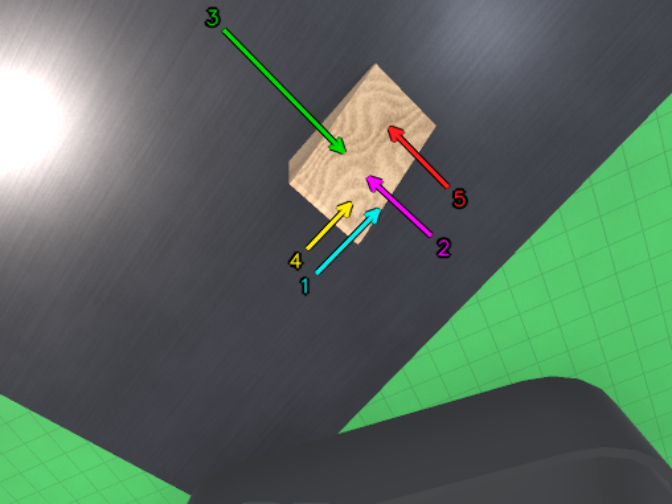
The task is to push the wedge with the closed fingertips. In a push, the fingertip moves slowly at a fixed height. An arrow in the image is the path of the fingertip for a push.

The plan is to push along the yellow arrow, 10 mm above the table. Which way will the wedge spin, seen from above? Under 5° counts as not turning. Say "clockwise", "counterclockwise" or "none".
counterclockwise
